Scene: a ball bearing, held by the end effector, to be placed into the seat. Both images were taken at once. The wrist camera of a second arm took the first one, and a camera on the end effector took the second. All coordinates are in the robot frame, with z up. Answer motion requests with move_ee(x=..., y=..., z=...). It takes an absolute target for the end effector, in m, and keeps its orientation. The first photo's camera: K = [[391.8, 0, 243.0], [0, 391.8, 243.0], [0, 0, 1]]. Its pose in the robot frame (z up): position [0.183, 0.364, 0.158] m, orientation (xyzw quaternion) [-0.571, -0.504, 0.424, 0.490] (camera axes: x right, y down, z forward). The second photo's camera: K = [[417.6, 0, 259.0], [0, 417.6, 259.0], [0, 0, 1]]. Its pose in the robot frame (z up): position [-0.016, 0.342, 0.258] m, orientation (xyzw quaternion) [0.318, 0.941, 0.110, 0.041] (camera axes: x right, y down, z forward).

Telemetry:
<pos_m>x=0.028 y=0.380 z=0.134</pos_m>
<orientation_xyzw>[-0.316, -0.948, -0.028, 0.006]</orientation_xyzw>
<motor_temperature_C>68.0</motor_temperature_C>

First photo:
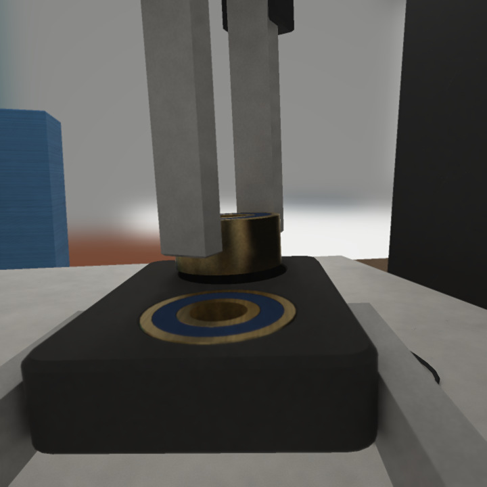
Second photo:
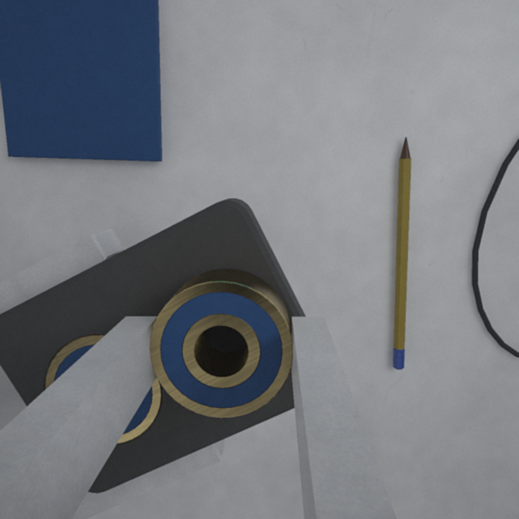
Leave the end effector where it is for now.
move_ee(x=0.028, y=0.380, z=0.134)

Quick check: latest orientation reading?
[-0.316, -0.948, -0.028, 0.006]
